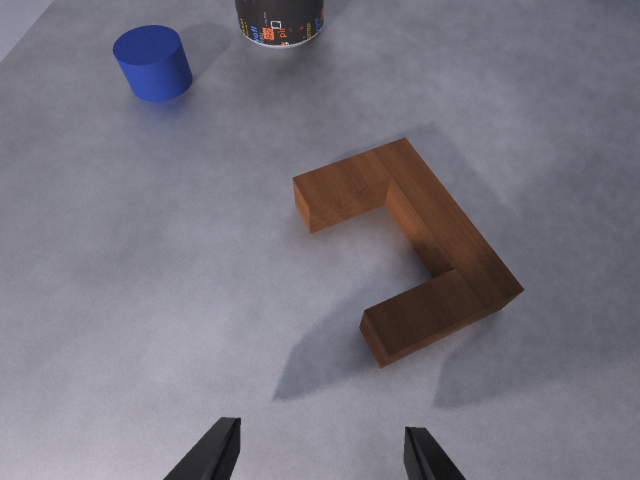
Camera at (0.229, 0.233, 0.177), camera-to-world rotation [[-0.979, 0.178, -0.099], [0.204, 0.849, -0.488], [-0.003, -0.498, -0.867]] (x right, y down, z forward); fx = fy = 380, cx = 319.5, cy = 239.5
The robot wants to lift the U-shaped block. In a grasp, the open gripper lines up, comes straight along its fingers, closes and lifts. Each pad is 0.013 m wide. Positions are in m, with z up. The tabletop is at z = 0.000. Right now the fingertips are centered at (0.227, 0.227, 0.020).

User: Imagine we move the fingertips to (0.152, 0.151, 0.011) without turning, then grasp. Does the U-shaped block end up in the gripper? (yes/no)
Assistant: yes

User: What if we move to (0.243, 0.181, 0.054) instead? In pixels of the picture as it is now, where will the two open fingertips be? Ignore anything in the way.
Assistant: (162, 294) and (335, 302)
